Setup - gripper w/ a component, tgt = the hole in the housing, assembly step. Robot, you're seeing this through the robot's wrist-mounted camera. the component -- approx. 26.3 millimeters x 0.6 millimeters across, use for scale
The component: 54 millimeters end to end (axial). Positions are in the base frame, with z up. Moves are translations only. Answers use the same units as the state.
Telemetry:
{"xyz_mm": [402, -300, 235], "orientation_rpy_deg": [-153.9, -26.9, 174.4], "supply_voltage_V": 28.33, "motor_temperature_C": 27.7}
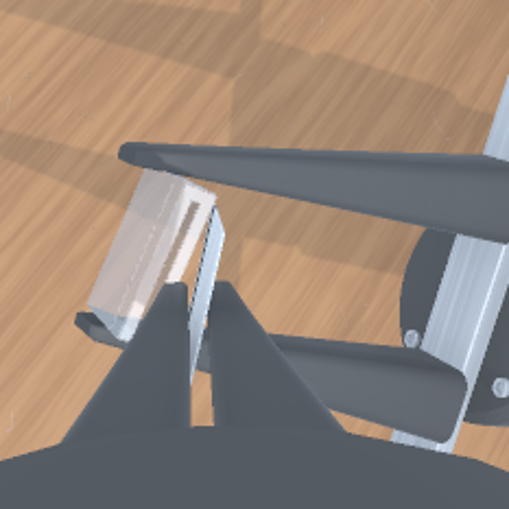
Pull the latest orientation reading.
[-153.9, -26.9, 174.4]

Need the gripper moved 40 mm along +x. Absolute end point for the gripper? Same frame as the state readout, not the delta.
[442, -300, 235]
